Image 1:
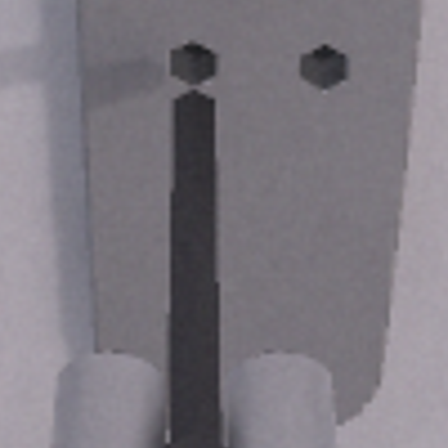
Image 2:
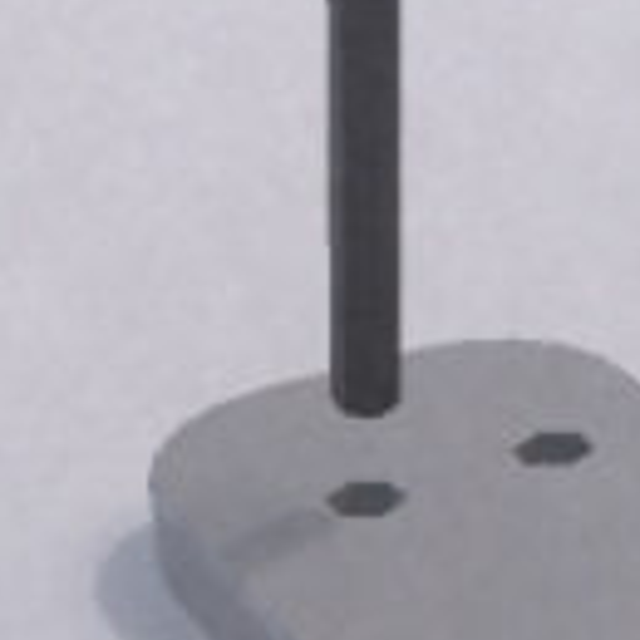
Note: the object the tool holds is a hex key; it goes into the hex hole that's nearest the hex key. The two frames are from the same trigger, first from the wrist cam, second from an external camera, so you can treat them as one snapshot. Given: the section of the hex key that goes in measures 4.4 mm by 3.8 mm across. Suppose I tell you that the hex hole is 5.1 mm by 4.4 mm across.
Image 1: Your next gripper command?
Swing the hex key's rear end 4 degrees left and 4 degrees closer to the camera, pivoting on its tip. Move the hex key 1 mm left. Then guide it straight in.
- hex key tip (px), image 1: (194, 106)
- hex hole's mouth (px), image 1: (192, 64)
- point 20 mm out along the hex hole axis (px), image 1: (178, 197)
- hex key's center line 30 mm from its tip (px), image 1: (194, 358)
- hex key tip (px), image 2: (366, 404)
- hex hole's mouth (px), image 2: (366, 497)
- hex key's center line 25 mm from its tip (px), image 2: (364, 26)
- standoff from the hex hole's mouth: 6 mm
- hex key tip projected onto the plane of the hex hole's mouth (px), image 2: (375, 497)
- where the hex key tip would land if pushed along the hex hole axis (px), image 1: (197, 67)
